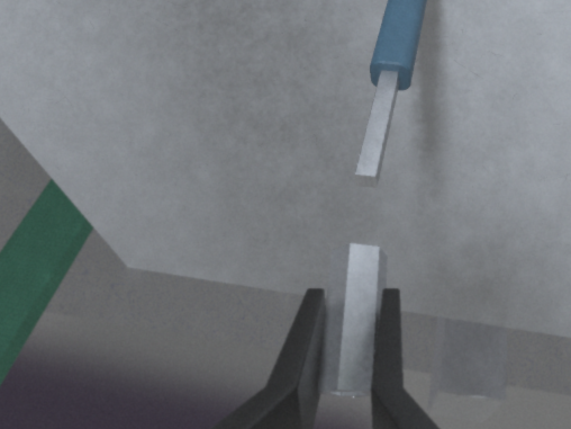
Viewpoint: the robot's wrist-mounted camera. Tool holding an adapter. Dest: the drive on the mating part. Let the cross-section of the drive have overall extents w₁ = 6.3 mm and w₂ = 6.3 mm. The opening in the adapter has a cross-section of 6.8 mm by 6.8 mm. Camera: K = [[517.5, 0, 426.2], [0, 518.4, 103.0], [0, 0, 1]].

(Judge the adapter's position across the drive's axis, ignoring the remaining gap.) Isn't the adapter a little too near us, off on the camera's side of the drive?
Yes

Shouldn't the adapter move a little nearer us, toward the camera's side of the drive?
No

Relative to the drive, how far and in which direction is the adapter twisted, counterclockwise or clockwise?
It's twisted 13° counterclockwise.

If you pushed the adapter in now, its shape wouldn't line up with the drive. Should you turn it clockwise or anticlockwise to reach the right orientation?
Turn it clockwise.

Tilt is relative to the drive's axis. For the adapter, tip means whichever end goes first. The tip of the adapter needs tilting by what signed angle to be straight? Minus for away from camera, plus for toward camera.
-4°

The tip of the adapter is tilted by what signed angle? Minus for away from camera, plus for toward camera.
+4°

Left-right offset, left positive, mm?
-3 mm

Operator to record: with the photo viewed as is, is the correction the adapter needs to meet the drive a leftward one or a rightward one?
Leftward

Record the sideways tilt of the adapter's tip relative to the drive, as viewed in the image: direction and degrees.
Left, 8°

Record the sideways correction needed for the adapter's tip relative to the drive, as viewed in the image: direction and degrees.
Right, 8°

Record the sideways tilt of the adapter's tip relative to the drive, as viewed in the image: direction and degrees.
Left, 8°
